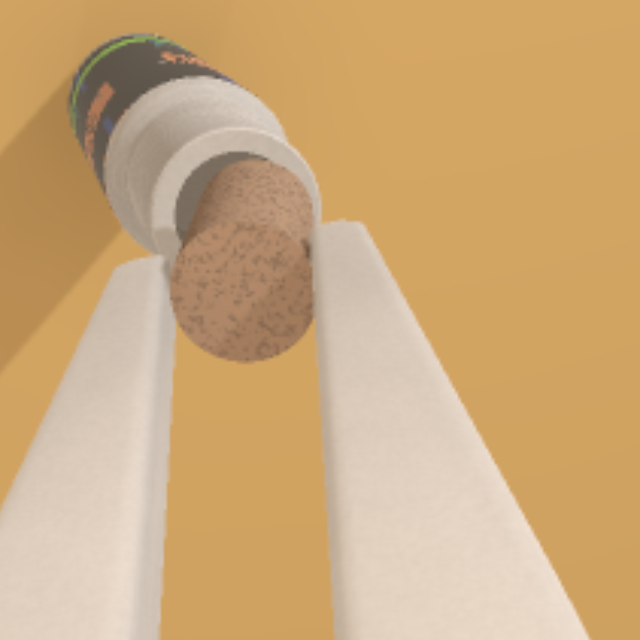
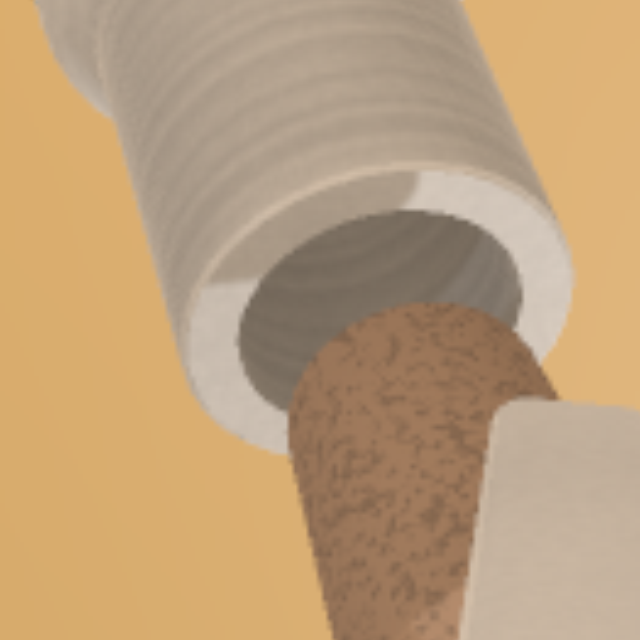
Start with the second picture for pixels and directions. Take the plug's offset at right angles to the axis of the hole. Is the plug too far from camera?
Yes
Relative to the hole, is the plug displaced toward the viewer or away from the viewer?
Away from the viewer
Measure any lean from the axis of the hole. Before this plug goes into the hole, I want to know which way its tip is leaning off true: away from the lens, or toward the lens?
Away from the lens
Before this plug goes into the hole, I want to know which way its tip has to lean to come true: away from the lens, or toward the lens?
Toward the lens
